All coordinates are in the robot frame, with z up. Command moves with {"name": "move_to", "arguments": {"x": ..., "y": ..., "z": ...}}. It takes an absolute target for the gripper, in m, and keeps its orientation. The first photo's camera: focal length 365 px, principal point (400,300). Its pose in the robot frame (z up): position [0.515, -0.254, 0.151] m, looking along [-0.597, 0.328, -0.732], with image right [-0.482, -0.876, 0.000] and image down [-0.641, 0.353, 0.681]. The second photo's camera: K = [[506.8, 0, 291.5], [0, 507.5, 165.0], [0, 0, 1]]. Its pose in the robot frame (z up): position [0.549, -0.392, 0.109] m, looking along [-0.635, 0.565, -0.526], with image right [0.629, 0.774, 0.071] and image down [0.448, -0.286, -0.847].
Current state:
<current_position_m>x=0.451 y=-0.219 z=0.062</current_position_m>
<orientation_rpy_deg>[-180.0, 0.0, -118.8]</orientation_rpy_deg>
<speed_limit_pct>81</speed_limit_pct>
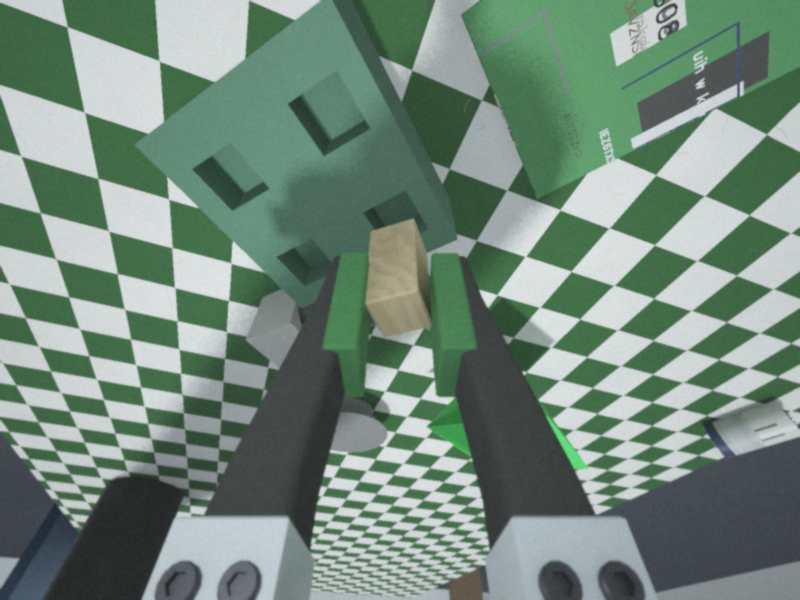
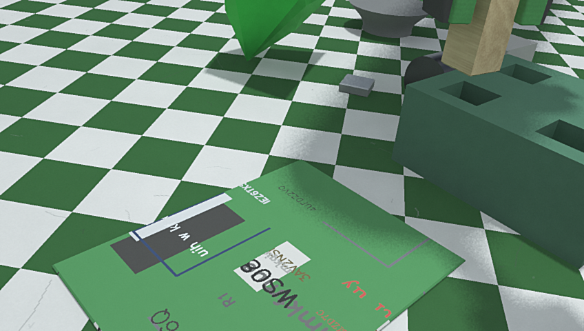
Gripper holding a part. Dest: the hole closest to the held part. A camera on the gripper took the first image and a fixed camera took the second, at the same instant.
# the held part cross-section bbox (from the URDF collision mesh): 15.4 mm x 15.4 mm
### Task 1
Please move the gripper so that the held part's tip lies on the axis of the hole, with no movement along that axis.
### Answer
{"name": "move_to", "arguments": {"x": 0.454, "y": -0.219, "z": 0.062}}
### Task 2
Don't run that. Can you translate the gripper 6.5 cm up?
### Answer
{"name": "move_to", "arguments": {"x": 0.451, "y": -0.219, "z": 0.127}}
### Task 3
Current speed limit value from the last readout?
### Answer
81%
